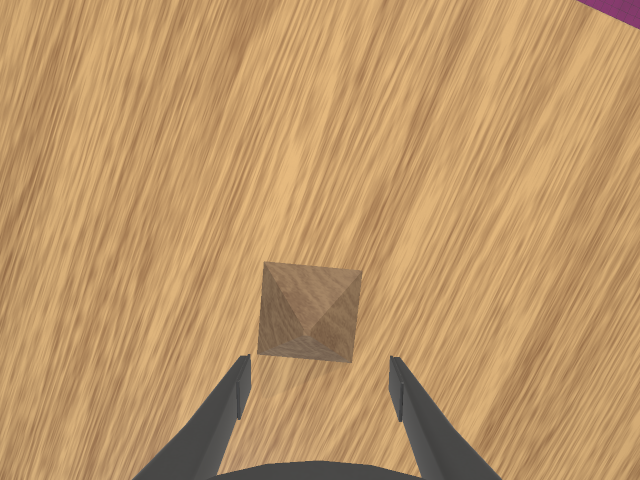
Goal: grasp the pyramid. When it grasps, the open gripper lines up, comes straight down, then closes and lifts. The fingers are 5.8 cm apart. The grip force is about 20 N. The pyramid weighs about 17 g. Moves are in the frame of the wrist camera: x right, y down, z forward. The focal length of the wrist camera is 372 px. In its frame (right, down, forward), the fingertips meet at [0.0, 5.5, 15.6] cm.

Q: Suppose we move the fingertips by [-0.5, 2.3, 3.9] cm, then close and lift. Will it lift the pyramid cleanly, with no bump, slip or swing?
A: No.

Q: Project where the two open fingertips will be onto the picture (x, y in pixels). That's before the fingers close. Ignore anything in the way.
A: [256, 389] and [366, 390]
